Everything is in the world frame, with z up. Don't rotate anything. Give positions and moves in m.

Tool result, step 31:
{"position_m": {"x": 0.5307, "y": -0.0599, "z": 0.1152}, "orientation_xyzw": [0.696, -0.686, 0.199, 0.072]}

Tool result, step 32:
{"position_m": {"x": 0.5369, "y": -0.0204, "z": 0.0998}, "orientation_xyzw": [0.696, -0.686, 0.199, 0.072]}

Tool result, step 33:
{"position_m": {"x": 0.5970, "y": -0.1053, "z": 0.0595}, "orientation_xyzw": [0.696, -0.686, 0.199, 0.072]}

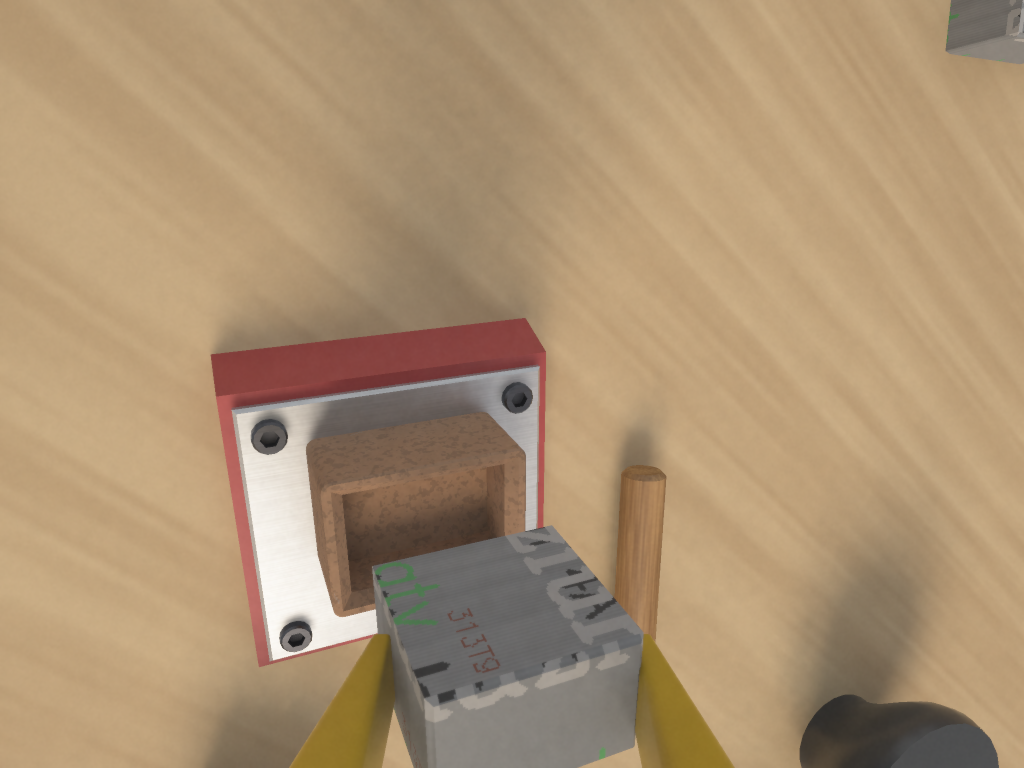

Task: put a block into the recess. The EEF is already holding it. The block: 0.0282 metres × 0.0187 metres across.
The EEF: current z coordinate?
0.0595 m
